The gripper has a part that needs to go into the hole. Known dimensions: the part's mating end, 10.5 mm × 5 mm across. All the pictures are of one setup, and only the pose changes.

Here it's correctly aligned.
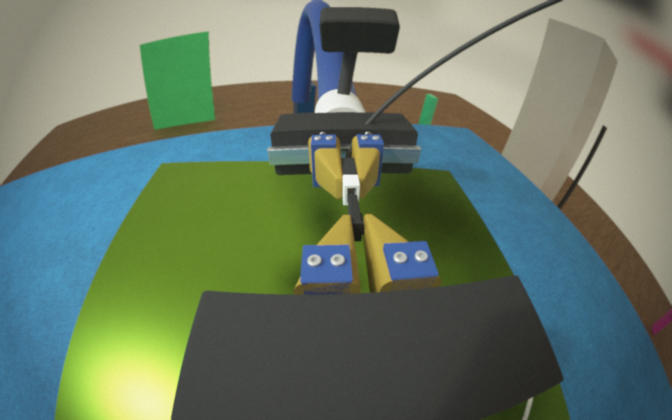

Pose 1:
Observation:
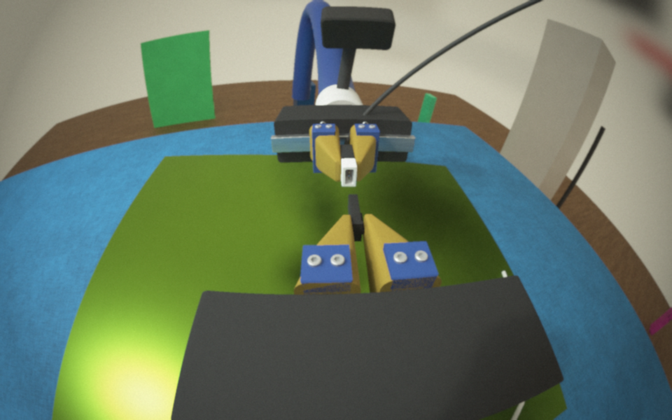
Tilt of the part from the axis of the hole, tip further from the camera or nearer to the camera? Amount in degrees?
nearer, 1°

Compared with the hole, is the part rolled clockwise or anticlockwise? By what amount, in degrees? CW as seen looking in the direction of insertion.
0°

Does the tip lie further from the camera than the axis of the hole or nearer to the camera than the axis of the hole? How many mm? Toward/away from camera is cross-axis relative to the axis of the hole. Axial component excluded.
further, 2 mm

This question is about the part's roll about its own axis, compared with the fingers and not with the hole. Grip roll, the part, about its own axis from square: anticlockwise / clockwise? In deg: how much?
0°
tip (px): [352, 201]
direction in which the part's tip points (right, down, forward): [-0.03, -0.63, 0.77]

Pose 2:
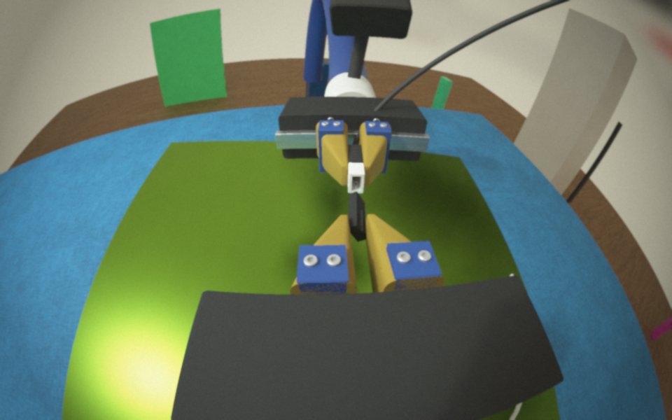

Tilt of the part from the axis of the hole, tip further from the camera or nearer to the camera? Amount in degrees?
nearer, 2°

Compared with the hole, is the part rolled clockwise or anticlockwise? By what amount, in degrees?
anticlockwise, 30°

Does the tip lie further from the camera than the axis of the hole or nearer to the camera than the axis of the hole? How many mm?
further, 2 mm

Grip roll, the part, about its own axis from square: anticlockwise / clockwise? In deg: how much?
anticlockwise, 30°
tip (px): [357, 198]
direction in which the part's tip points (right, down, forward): [0.05, -0.72, 0.69]

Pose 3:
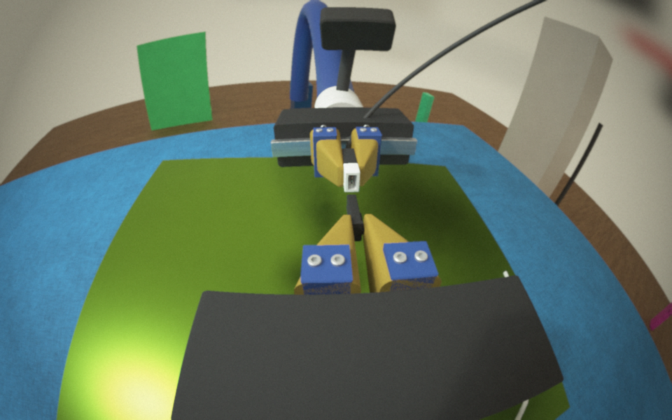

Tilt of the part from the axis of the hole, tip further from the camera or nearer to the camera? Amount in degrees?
0°

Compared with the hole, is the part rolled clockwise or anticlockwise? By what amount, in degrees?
0°

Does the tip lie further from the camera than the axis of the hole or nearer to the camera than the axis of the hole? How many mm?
further, 1 mm

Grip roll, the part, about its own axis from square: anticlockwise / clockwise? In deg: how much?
0°
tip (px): [351, 201]
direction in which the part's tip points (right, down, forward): [-0.06, -0.62, 0.78]

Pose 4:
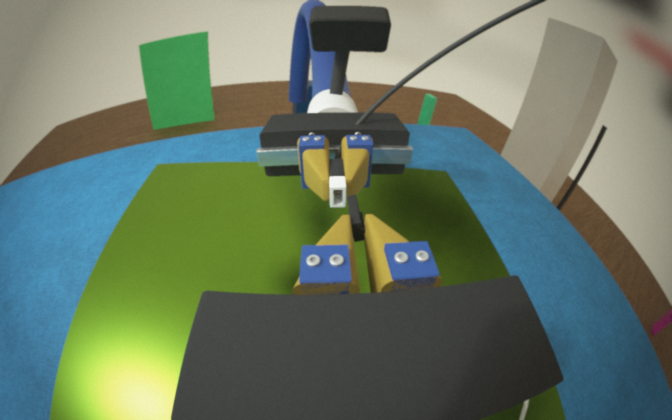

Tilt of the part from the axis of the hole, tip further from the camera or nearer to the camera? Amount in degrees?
further, 1°

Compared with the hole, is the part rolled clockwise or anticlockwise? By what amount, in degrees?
anticlockwise, 14°

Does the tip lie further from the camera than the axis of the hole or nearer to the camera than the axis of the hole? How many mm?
further, 2 mm

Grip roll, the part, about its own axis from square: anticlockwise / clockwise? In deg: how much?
anticlockwise, 14°
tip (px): [353, 202]
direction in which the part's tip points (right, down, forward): [-0.03, -0.61, 0.79]

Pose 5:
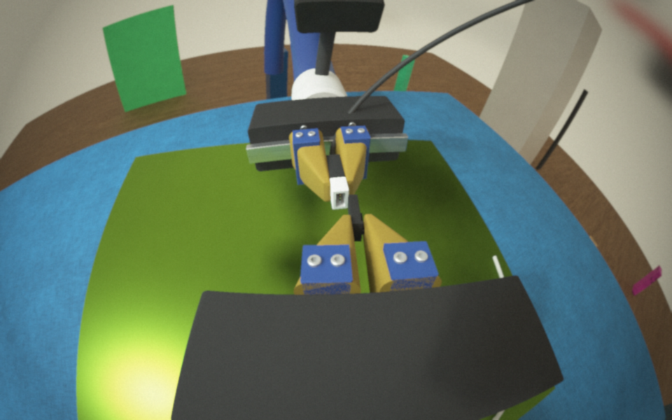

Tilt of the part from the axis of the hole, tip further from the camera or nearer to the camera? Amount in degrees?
further, 10°

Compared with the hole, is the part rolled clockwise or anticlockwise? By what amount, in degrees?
0°

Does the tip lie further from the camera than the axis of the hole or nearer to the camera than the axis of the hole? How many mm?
further, 2 mm

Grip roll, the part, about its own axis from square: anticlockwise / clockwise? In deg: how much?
0°
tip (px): [352, 201]
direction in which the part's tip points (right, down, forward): [-0.03, -0.62, 0.78]
